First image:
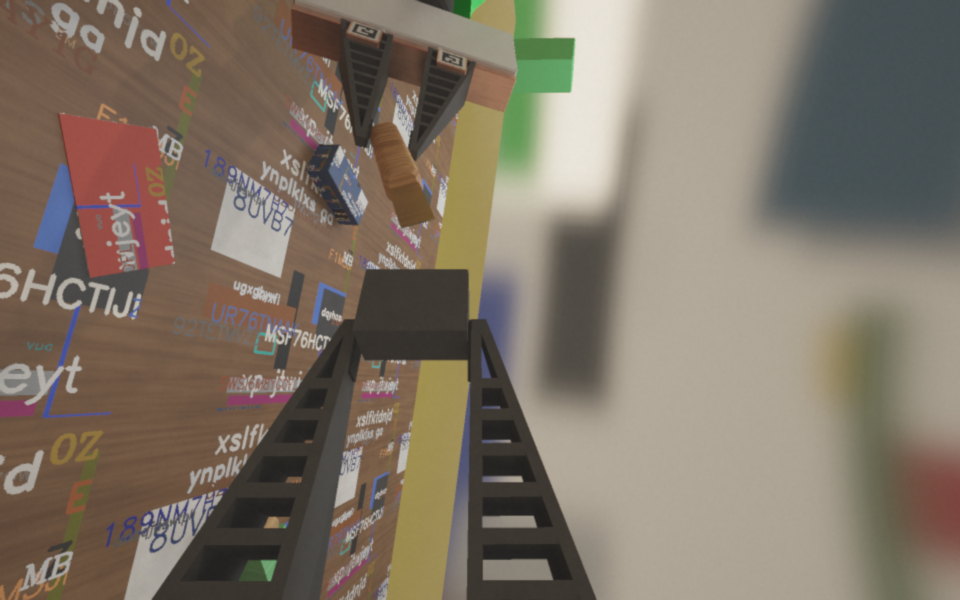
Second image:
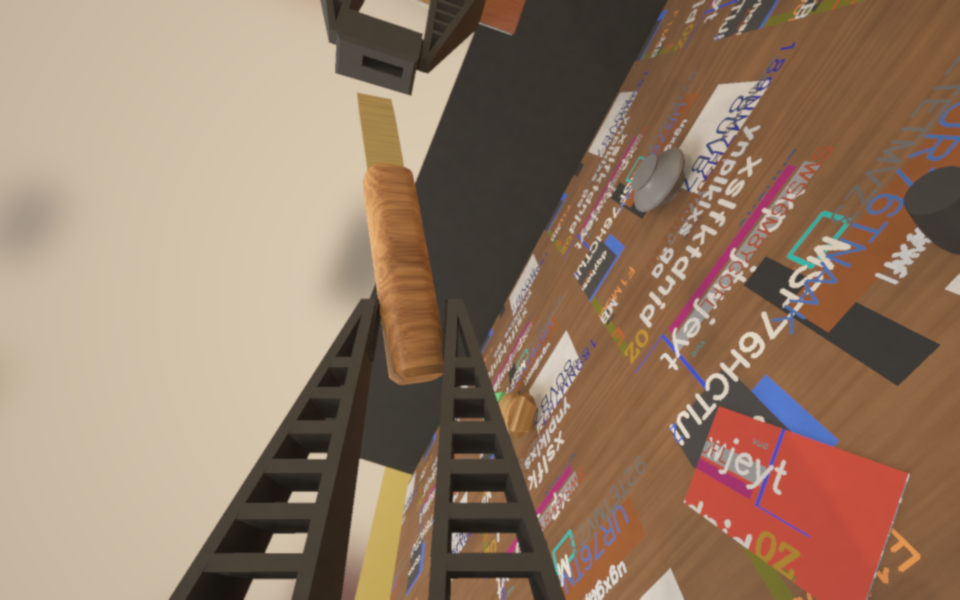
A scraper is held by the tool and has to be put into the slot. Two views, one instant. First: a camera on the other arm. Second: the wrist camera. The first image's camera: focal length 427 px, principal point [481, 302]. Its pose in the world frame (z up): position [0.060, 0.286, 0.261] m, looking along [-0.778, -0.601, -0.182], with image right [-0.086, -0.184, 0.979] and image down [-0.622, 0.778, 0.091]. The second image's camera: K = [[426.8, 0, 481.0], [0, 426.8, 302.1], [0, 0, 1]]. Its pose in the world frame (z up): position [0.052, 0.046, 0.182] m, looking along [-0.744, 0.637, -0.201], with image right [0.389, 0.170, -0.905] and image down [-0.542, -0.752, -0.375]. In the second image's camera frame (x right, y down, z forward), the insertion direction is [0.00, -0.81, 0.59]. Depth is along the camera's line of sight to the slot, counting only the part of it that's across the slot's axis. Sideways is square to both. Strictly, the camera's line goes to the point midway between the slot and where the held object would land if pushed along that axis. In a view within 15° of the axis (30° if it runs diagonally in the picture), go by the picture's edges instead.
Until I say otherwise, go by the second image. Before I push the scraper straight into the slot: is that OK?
No. Swing the scraper's back end 18 degrees left and 11 degrees closer to the camera, pivoting on its tip. Roll it 7 degrees counterclockwise, as seen from its back end. Shift the scraper 1.6 mm farther from the camera. Then guide it straight in.
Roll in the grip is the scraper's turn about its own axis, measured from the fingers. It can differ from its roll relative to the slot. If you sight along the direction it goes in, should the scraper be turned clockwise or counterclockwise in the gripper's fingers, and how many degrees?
Counterclockwise, 25 degrees
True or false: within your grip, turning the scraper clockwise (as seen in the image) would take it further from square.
True
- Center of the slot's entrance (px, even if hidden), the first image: [411, 280]
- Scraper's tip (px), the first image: [418, 223]
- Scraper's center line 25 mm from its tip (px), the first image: [406, 193]
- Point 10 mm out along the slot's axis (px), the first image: [414, 256]
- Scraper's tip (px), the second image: [374, 96]
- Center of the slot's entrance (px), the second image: [383, 67]
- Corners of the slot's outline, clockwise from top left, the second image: [363, 55], [403, 68], [402, 78], [362, 65]
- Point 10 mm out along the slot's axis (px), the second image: [379, 80]
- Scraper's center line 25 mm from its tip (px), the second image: [384, 157]
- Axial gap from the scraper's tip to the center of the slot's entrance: 23.8 mm
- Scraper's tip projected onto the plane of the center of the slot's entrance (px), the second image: [383, 62]
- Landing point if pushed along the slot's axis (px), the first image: [410, 276]
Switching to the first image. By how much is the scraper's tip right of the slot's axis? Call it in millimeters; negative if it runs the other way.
-0.3
